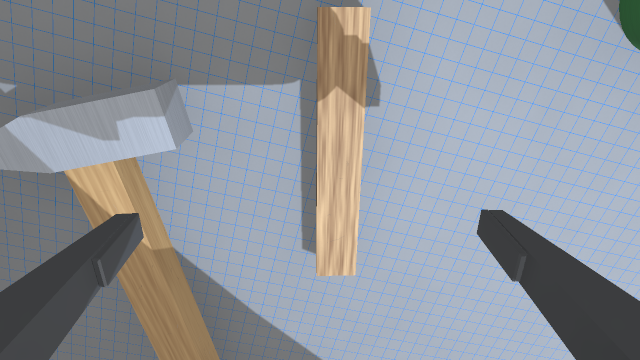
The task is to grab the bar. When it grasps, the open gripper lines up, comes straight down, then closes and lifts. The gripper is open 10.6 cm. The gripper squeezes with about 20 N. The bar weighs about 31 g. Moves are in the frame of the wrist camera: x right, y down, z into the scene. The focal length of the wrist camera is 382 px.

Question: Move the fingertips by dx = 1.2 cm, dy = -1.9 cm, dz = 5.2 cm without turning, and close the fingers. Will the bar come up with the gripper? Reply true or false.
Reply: false
